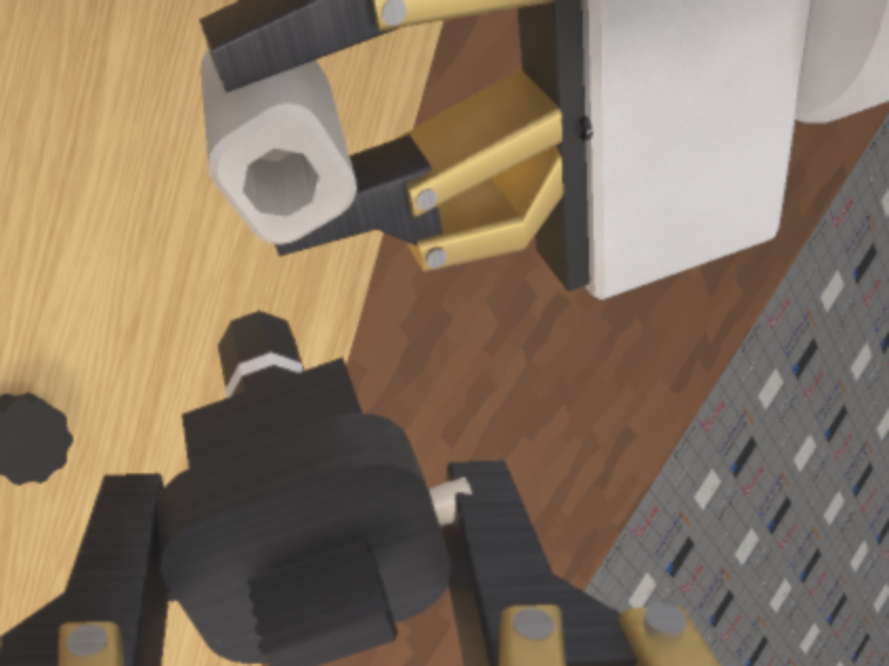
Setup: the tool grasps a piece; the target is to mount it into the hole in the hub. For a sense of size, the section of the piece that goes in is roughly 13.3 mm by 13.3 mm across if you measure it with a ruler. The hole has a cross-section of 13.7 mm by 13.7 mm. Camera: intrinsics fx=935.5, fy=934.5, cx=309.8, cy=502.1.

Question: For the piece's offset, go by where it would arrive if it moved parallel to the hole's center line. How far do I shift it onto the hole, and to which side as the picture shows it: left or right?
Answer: 8.5 mm to the right
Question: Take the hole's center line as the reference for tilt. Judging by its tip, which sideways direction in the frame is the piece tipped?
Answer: Left
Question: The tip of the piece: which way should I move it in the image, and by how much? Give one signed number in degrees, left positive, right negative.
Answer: -4°
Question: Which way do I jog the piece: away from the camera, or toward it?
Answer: toward
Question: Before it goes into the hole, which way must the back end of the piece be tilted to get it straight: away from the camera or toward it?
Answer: The back end must be tilted 5° away from the camera.
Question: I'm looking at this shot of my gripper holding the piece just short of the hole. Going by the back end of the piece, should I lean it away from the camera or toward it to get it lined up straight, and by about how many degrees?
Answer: Away from the camera, 5°
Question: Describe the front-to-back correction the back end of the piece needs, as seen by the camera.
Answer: Leaning away from the camera
